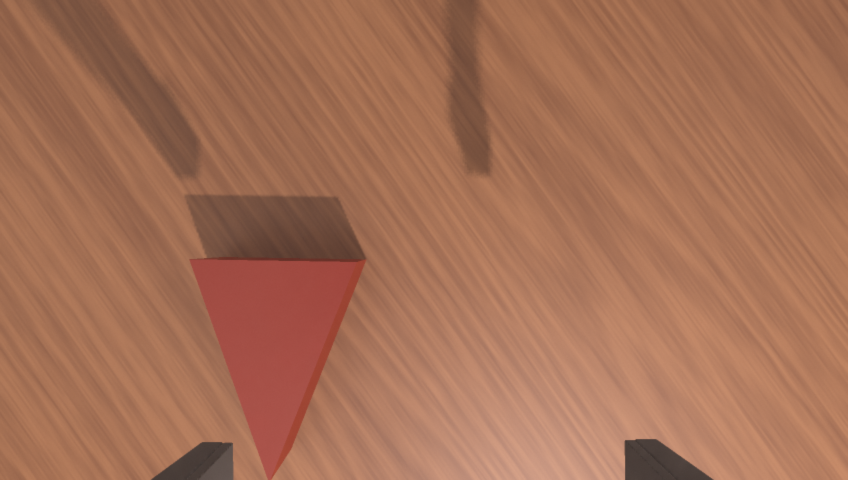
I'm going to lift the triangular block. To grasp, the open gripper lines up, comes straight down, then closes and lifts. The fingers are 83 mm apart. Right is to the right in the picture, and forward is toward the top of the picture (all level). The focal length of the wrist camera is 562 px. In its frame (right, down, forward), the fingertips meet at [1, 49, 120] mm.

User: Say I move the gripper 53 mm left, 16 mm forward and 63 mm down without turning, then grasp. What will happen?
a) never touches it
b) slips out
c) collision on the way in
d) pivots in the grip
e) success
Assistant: a

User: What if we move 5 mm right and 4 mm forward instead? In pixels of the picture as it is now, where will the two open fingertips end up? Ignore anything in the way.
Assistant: [258, 450] and [649, 447]

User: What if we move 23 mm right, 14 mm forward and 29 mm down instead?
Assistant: [357, 373] and [670, 371]
